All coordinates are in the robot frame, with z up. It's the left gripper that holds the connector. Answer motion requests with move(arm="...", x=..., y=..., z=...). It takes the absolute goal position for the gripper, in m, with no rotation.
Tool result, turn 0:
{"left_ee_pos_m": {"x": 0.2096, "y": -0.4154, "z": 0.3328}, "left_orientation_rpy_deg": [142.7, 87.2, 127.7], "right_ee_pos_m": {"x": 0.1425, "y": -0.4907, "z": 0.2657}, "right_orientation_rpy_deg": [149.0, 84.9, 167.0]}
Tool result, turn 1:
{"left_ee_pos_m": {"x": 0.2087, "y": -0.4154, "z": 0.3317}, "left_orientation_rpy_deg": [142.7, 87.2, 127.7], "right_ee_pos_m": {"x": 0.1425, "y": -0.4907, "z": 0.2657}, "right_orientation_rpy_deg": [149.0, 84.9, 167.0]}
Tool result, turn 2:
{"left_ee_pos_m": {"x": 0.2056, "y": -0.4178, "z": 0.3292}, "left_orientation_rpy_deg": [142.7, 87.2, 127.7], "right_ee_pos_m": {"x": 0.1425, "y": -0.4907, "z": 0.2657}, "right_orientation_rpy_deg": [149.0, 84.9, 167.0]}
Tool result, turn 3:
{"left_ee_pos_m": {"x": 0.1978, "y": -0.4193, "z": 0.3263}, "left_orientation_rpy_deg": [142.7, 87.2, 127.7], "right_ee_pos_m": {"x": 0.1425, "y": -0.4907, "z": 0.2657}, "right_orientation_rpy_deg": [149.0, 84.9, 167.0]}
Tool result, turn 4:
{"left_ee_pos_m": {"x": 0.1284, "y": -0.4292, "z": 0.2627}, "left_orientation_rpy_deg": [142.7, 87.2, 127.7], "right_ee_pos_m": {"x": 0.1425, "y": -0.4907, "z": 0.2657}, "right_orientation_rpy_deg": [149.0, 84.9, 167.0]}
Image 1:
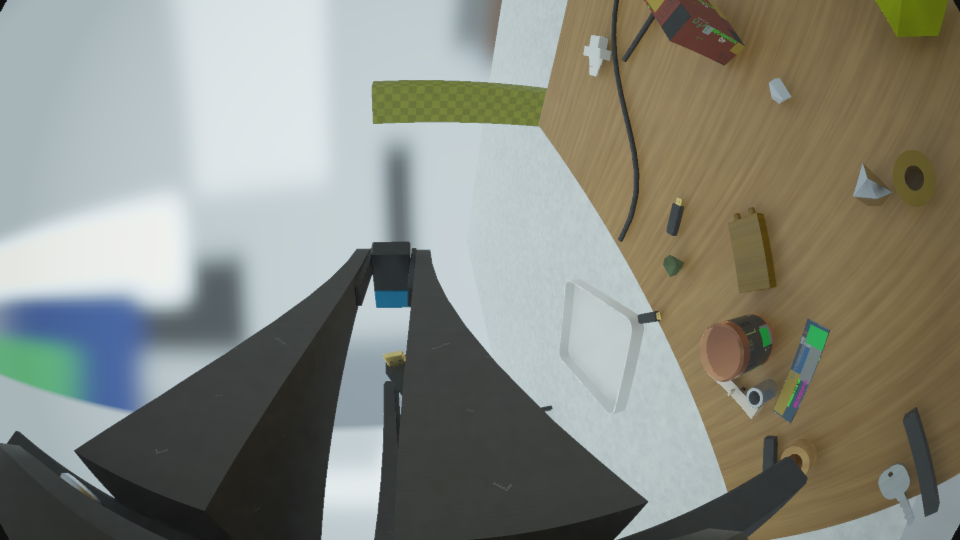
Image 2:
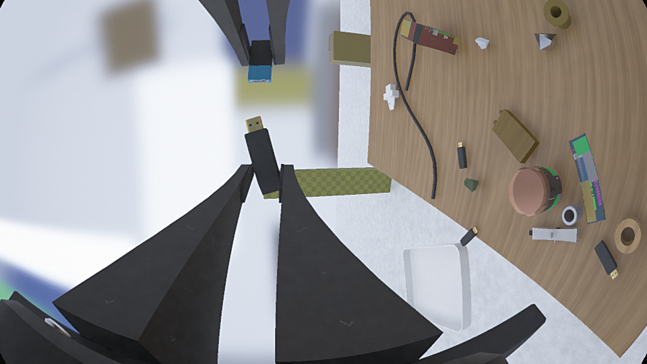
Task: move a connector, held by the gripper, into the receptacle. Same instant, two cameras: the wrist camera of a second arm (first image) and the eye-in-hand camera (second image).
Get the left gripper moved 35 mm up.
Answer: move(arm="left", x=0.1284, y=-0.4292, z=0.2977)

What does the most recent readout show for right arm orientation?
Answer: [149.0, 84.9, 167.0]
